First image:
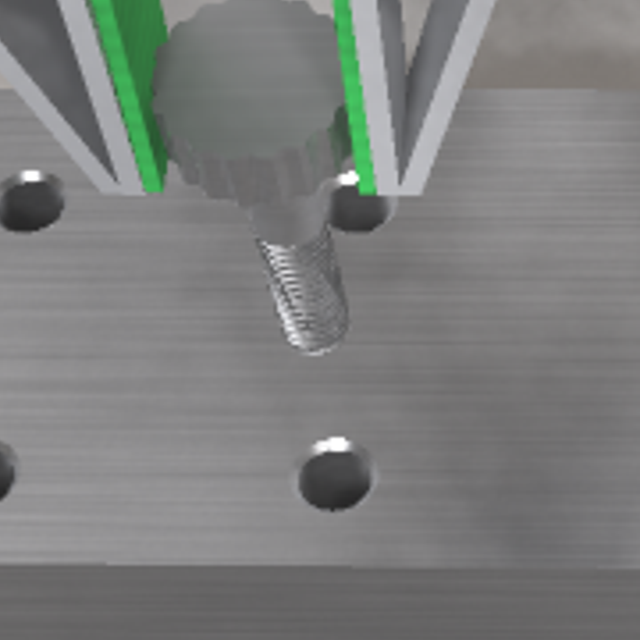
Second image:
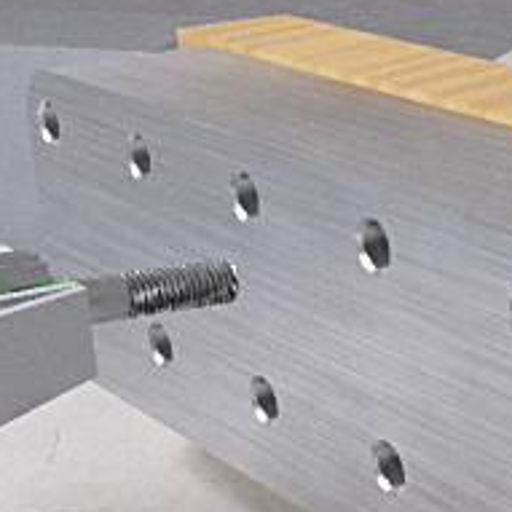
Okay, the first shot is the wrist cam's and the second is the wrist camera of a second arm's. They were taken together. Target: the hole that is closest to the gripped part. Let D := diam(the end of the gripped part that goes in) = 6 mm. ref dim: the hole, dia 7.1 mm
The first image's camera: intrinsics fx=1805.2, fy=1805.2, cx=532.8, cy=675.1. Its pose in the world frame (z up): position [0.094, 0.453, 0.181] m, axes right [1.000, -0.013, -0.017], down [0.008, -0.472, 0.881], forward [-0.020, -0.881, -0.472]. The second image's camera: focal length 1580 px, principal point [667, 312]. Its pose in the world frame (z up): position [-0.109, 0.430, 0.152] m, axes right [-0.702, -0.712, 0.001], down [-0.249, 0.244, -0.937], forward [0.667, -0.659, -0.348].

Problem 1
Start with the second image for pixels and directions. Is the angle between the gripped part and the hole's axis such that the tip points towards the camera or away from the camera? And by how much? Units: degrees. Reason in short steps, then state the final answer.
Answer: Tip at [229, 280]
10 mm back along its center line: [159, 290]
If it were straight, that would be at [159, 298]
The difference has a component of 1.8 px towards the camera
At about 3.36 px/mm, that's 1.8 / 3.36 = 0.5 mm
Its back end leans asin(0.5 / 10) = 3° that way, so its tip points away from the camera
Answer: away, 3 degrees
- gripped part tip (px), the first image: [316, 327]
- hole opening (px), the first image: [334, 475]
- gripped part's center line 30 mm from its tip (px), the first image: [255, 89]
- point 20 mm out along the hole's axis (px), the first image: [308, 343]
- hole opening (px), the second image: [372, 246]
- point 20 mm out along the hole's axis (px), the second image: [247, 278]
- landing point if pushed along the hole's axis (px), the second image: [369, 244]
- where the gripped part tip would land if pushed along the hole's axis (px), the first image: [343, 475]
